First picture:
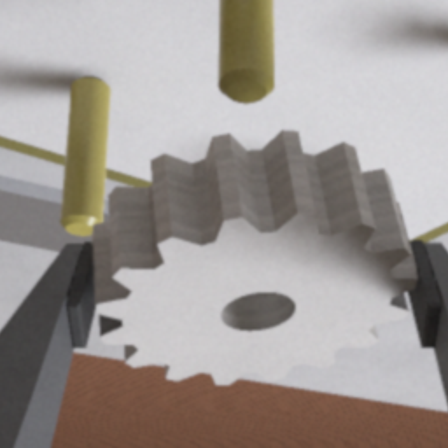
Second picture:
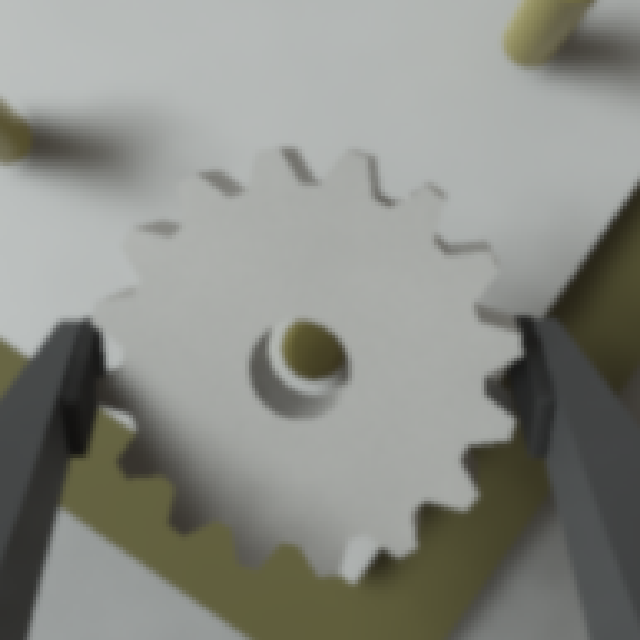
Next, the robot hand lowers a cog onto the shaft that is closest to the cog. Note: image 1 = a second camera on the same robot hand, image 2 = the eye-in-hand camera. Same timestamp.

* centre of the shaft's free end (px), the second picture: (313, 347)
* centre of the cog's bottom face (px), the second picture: (314, 348)
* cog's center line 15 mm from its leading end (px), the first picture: (257, 304)
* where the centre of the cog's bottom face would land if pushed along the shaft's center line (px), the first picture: (246, 90)

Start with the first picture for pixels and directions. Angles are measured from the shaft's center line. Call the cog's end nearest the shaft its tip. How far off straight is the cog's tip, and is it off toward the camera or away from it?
11°, away from the camera

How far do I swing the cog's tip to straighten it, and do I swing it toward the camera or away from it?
11°, toward the camera
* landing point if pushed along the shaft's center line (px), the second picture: (313, 352)
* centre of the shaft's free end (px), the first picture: (246, 92)

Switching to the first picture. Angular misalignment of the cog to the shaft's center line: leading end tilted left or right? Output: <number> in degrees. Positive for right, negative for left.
-7
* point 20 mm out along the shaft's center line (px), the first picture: (246, 182)
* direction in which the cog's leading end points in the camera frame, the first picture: [-0.11, -0.85, 0.51]
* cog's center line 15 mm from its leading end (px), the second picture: (300, 368)
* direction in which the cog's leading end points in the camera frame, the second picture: [0.15, -0.22, 0.96]

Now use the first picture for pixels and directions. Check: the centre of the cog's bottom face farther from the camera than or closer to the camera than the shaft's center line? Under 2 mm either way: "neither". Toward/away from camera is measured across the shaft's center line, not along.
neither
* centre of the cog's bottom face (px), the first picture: (246, 235)
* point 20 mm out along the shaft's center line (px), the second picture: (314, 345)
